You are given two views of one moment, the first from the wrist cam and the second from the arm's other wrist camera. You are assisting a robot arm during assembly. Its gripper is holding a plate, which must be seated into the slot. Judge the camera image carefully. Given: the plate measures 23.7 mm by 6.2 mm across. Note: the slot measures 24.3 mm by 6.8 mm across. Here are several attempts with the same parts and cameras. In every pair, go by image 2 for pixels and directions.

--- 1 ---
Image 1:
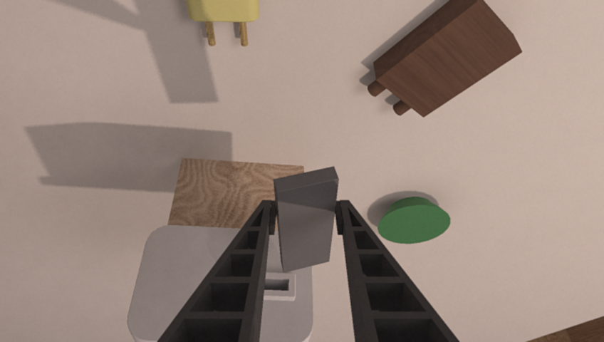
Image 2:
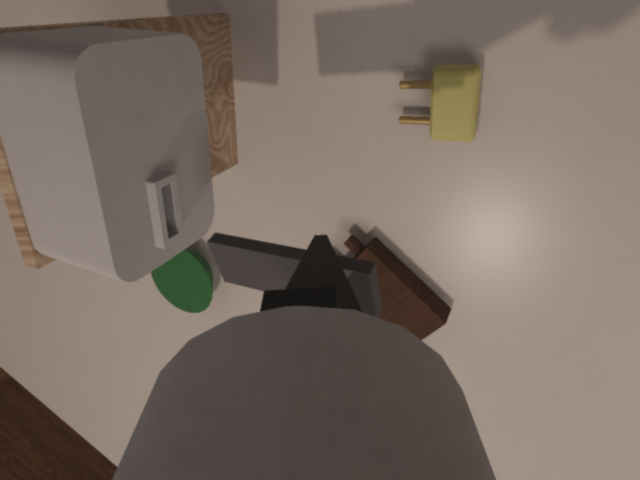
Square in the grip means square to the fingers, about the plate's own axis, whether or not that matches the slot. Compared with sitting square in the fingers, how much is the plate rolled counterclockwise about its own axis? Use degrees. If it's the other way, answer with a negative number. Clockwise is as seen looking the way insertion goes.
+15
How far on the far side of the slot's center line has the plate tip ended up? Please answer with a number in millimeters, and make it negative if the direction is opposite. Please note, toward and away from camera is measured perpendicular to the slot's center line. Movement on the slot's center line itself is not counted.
+12.2
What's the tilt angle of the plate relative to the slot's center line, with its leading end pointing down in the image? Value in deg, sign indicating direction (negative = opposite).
+3
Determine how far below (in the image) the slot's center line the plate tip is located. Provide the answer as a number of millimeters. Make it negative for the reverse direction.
+13.8
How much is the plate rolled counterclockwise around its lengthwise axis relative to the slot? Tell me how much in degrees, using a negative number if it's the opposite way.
+15

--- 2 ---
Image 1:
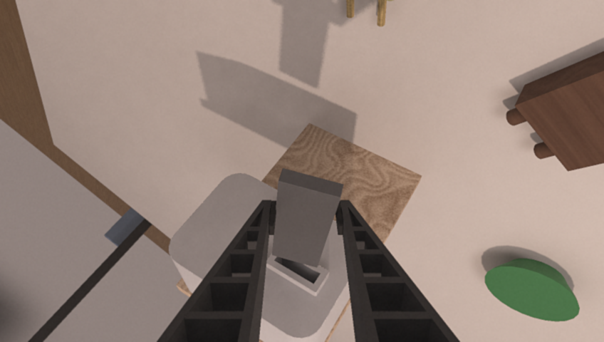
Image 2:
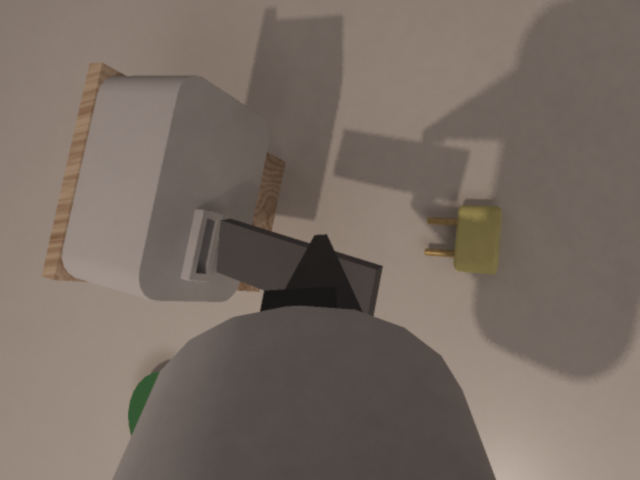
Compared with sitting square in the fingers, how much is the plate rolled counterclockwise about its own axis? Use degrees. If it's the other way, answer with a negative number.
-14
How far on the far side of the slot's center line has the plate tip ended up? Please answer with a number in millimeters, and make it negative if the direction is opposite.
+2.2
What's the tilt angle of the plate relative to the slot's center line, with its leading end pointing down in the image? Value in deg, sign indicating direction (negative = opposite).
-6
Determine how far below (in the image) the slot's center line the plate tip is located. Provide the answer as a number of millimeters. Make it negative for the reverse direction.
-2.0
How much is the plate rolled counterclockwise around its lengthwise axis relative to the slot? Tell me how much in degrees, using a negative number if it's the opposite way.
+18

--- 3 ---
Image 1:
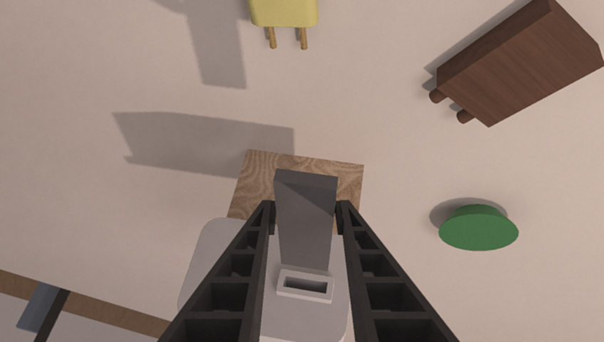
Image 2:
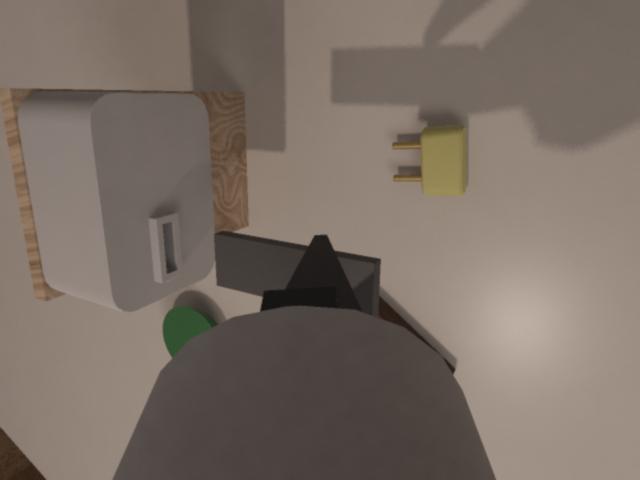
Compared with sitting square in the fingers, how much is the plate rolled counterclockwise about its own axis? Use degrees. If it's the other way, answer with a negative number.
-10
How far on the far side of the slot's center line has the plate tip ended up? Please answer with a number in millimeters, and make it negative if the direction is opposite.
-0.1
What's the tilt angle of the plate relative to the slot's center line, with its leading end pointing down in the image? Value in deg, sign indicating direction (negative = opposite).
0
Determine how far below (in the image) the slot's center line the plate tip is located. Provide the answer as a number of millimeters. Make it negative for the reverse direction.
-0.2
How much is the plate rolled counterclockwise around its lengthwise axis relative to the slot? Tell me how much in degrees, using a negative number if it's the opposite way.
0
